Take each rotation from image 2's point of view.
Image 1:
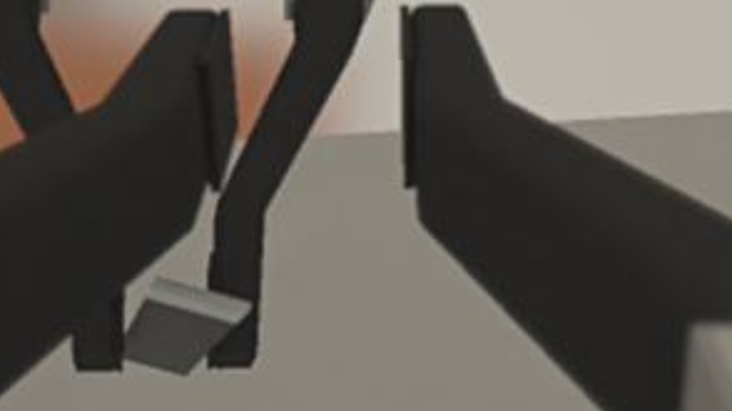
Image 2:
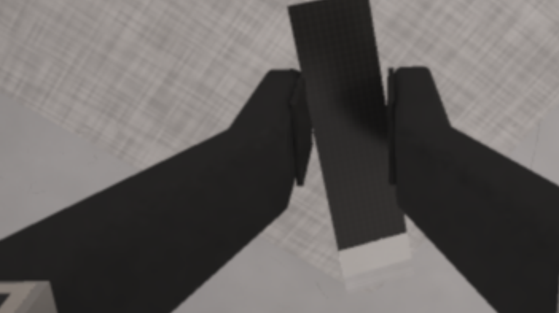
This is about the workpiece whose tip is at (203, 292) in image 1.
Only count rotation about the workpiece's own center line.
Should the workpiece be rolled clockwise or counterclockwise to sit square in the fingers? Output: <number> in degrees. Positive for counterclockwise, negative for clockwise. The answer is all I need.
-16
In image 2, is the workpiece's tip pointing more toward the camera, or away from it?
away
